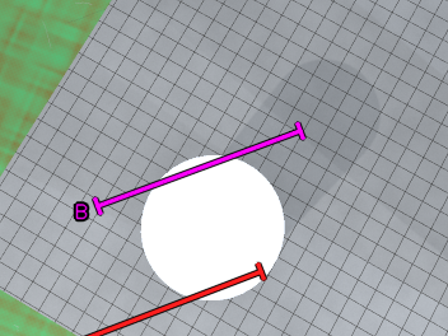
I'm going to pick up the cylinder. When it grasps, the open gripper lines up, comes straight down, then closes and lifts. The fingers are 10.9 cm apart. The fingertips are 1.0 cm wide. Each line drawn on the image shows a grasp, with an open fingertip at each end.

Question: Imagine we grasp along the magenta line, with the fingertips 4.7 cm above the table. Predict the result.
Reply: It slips out as the fingers close.
